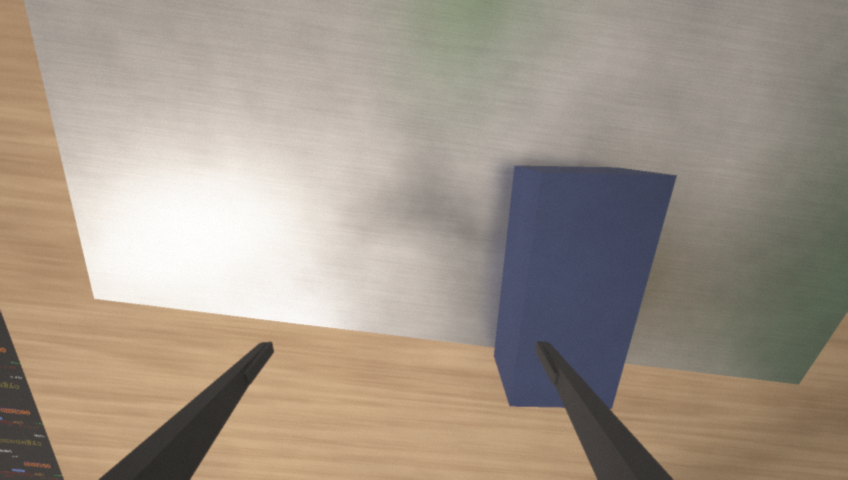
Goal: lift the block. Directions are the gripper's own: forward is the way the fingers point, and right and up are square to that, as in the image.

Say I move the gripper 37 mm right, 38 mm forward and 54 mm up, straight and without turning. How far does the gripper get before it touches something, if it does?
About 59 mm

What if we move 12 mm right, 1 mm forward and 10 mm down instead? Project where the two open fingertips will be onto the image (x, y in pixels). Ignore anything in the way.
[305, 363] and [560, 363]

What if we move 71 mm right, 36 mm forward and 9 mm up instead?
[440, 287] and [651, 286]
